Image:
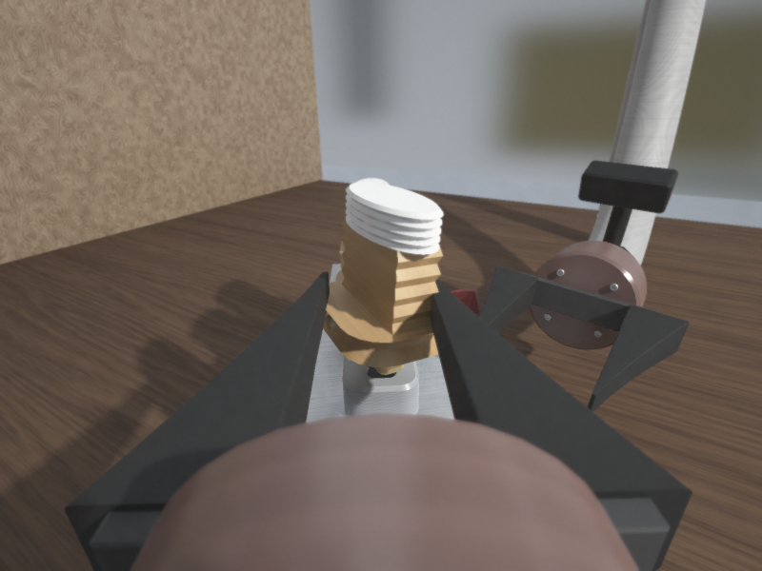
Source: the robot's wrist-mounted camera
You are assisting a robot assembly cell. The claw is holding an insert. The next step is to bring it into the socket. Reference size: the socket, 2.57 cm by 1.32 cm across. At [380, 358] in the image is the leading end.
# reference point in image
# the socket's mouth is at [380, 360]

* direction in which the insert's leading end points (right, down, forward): [-0.05, 0.91, 0.42]
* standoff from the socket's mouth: 6 mm
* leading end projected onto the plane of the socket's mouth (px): [380, 369]
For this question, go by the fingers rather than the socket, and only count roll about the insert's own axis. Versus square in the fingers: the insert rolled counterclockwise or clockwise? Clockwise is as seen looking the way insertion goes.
counterclockwise
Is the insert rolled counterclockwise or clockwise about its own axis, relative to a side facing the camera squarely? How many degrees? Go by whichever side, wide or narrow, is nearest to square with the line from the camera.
counterclockwise, 29.7°
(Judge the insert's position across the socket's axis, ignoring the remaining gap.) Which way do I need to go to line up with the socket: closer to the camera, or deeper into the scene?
Deeper into the scene.
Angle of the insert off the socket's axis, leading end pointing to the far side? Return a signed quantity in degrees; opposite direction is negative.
-0.4
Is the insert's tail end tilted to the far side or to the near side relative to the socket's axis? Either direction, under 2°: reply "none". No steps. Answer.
none
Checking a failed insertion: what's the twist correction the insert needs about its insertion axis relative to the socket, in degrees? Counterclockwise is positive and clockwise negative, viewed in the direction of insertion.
-25.2°
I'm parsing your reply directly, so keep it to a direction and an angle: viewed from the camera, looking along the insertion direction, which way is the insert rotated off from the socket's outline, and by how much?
counterclockwise 25.2°
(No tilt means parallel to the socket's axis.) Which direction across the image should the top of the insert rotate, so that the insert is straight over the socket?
Left
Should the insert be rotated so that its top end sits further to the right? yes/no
no
